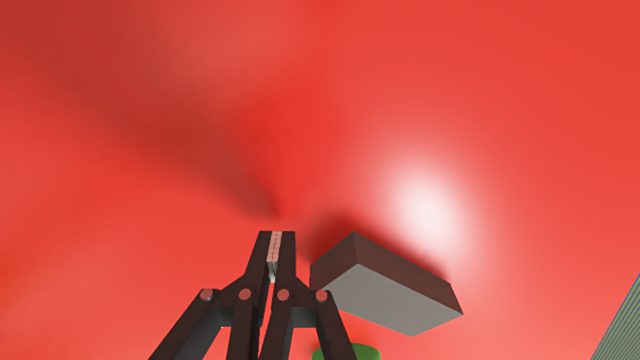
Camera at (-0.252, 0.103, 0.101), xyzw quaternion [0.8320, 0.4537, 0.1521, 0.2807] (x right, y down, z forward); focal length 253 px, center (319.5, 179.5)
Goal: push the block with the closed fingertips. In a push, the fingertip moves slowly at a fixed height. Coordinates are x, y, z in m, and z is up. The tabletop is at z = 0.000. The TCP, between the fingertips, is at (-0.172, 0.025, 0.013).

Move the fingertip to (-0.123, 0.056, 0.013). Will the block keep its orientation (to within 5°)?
No.

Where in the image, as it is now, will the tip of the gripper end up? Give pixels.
(372, 269)

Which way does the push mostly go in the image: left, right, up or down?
right

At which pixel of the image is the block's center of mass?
(385, 290)

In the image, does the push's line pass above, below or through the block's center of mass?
Above it
